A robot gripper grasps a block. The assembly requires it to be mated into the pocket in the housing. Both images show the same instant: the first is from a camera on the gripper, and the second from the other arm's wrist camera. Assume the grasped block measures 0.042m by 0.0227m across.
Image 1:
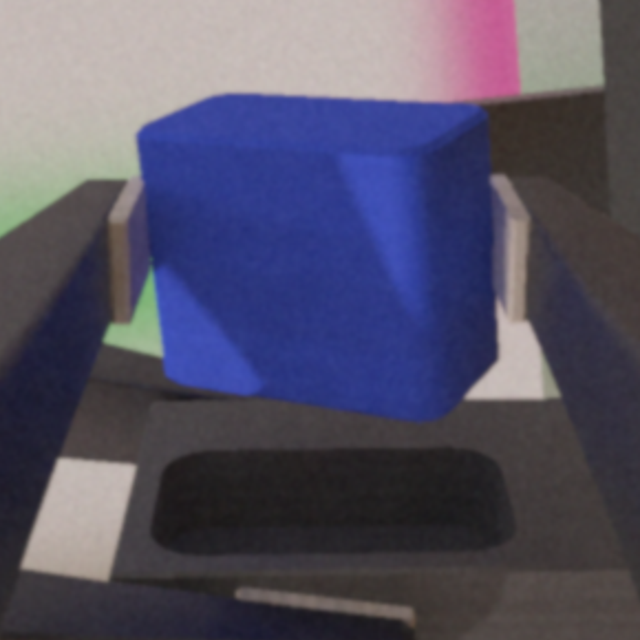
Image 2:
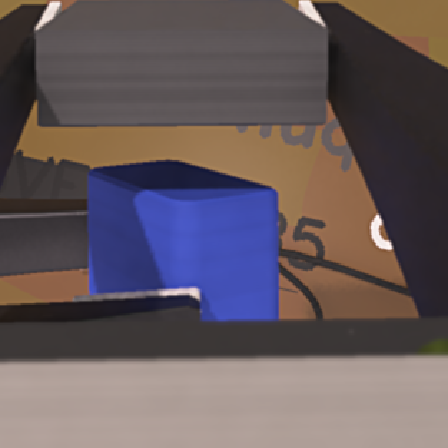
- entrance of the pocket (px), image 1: (333, 497)
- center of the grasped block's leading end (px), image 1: (331, 369)
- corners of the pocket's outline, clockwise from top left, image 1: (166, 450), (495, 446), (524, 551), (144, 556)
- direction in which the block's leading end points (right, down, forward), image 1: [0.07, 0.95, 0.30]
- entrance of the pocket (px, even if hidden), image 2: (149, 97)
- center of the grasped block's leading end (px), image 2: (177, 178)
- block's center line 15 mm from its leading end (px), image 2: (177, 253)
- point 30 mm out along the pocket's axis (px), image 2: (150, 246)
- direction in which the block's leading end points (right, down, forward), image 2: [-0.01, -1.00, -0.02]
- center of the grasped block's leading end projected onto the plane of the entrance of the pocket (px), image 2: (176, 97)
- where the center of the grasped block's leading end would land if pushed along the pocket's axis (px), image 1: (331, 477)

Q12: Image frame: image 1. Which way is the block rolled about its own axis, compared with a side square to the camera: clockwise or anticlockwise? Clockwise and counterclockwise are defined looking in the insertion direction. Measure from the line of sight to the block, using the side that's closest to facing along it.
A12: clockwise

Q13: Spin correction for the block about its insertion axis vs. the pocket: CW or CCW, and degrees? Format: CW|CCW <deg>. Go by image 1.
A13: CCW 30

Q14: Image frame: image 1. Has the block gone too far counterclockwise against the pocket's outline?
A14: No

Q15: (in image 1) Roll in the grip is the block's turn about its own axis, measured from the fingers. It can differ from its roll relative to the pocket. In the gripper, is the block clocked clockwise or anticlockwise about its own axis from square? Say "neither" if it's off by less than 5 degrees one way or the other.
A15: clockwise

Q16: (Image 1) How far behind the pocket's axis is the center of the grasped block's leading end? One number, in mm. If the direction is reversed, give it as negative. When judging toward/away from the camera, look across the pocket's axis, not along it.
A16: 5.3

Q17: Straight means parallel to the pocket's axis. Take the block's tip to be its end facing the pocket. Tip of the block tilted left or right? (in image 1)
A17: Right

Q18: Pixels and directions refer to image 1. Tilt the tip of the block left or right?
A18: Left

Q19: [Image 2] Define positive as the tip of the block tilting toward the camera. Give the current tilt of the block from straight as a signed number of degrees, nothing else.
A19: -5

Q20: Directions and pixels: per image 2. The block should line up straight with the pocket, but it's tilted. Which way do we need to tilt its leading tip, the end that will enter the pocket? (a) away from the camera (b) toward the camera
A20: b
